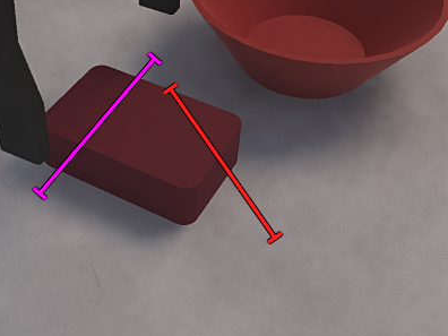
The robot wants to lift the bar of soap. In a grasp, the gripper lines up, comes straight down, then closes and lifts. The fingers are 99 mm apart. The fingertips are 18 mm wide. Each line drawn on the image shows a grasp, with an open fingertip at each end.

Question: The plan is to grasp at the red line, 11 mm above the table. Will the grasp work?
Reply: No
